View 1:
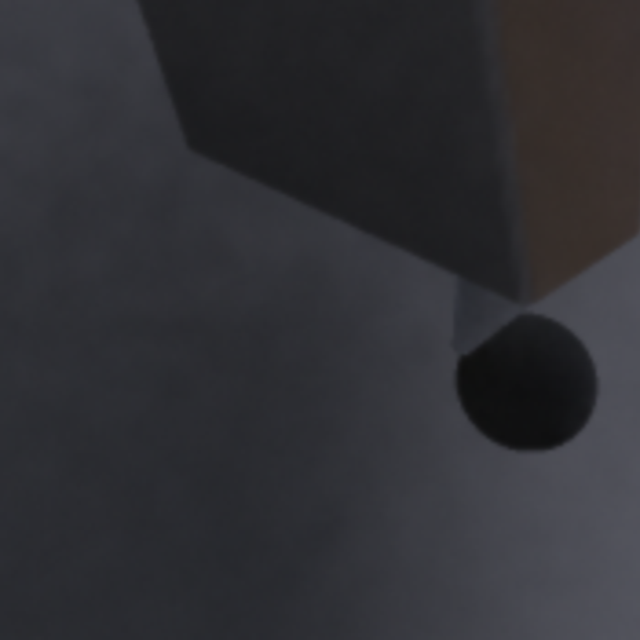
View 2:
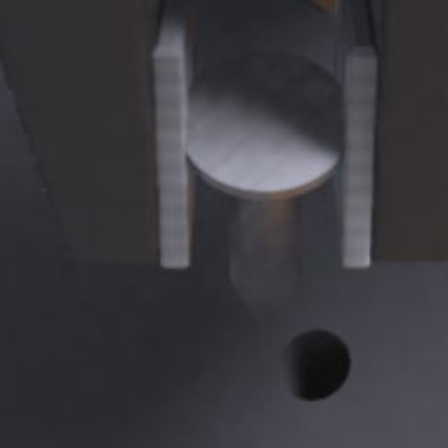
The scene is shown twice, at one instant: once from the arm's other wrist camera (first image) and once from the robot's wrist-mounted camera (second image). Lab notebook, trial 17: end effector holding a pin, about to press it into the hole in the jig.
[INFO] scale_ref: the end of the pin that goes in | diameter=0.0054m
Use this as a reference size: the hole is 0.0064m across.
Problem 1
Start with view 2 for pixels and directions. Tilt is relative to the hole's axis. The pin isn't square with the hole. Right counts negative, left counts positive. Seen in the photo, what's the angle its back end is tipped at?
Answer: -18°
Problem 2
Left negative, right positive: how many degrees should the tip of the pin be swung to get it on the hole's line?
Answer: 18°
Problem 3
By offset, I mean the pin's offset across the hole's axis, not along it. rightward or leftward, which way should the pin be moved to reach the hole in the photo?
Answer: rightward
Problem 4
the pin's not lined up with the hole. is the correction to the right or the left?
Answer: to the right
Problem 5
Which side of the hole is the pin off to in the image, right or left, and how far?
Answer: Left, 3.0 mm
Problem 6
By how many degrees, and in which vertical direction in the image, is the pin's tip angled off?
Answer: 10° down
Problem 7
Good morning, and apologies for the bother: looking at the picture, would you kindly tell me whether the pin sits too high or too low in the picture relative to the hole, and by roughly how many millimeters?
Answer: Too high, by 2.4 mm
